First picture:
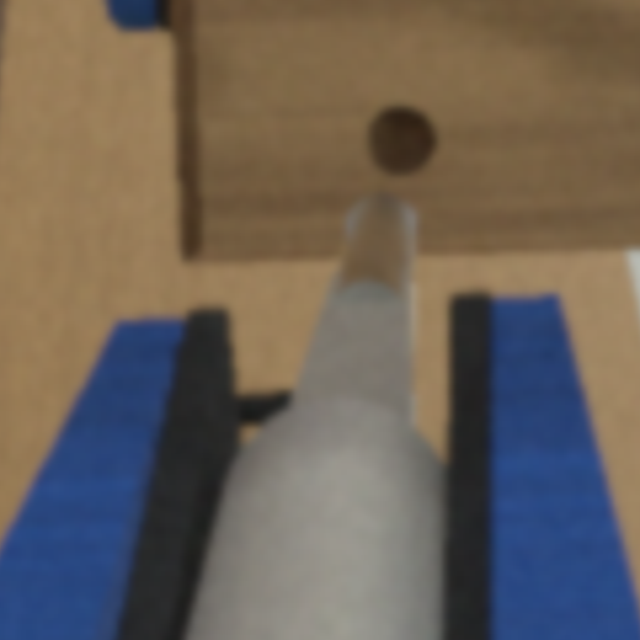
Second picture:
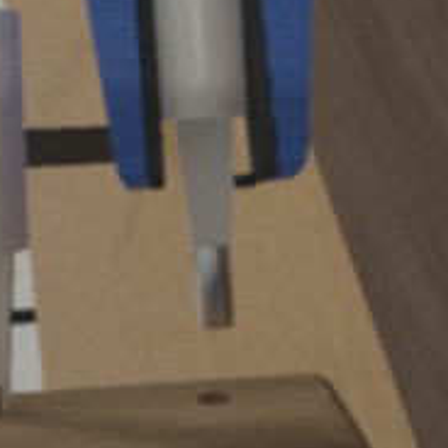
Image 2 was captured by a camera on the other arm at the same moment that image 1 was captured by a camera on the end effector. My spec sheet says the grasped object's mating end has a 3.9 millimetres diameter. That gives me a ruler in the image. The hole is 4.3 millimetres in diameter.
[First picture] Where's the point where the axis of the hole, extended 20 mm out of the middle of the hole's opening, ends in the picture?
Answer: [377, 350]

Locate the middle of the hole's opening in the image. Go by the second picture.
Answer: [216, 398]

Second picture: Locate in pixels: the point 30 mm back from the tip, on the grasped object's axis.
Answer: [200, 53]

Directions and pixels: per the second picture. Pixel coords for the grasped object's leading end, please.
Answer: [216, 324]

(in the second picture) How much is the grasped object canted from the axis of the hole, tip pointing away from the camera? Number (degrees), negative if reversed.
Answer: +0.7

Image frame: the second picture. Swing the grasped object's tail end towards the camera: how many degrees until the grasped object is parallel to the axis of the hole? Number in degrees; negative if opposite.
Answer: -0.7

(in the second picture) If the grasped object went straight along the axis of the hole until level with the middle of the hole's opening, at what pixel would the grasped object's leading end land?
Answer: [221, 394]

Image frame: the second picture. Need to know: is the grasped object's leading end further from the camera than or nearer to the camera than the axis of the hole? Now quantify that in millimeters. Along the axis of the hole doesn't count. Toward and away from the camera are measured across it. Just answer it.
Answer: further, 1.1 mm

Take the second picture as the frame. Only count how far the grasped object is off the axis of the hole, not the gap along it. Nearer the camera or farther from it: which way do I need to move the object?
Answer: Nearer the camera.

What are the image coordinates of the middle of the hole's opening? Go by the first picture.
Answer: [400, 140]

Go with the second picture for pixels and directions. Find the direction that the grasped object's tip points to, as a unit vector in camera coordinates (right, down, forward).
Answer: [0.06, 0.99, -0.11]

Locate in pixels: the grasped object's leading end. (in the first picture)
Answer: [382, 226]

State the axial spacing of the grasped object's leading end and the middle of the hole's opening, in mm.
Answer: 7.3 mm

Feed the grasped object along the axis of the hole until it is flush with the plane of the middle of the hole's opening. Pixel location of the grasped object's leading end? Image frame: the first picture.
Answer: [390, 159]

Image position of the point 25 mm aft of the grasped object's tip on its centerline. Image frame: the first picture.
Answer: [333, 556]

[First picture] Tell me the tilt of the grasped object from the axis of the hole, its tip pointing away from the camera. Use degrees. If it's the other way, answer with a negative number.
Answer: +0.7

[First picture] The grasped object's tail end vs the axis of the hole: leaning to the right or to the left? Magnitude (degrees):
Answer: left, 0.8 degrees
